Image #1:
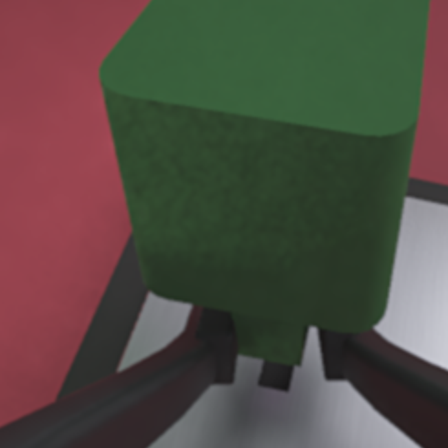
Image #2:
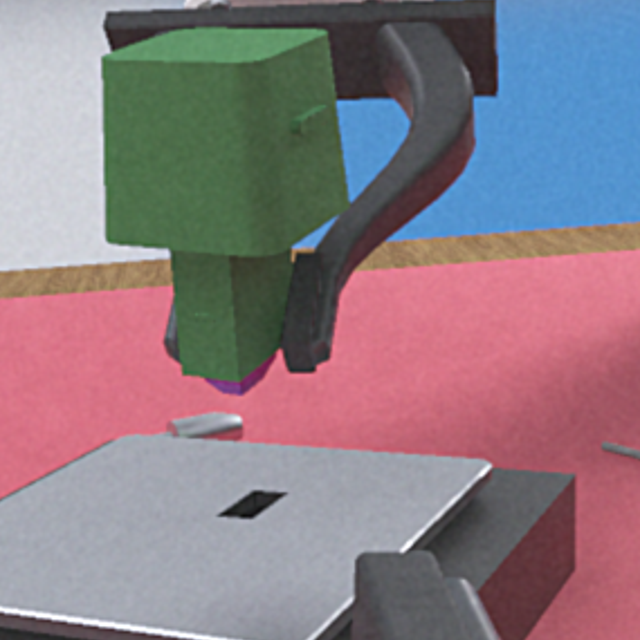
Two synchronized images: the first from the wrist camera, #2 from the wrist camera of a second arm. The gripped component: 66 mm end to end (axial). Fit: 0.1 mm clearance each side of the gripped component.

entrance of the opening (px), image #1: (280, 357)
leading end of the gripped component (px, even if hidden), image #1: (284, 320)
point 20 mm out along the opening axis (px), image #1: (283, 329)
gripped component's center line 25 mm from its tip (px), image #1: (284, 249)
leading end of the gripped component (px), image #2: (243, 386)
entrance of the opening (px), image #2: (253, 504)
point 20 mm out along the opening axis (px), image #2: (245, 410)
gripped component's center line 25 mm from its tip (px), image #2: (233, 265)
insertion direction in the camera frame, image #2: [0.07, 0.94, 0.35]
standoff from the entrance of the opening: 25.1 mm
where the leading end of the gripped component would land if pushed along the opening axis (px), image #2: (252, 504)
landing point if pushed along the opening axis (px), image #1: (280, 357)
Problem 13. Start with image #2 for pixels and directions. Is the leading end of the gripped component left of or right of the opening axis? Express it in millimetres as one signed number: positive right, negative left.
0.0
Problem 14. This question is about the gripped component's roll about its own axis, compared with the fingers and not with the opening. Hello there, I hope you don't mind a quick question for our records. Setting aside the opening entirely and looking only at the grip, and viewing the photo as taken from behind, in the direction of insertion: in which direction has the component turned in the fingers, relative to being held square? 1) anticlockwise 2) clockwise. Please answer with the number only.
2
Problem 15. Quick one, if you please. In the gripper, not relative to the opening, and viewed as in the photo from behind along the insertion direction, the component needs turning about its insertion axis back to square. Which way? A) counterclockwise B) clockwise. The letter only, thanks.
A
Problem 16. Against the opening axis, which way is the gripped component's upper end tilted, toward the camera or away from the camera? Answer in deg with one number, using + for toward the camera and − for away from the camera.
8
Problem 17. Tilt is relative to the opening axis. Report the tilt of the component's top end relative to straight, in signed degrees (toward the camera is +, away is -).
+8°
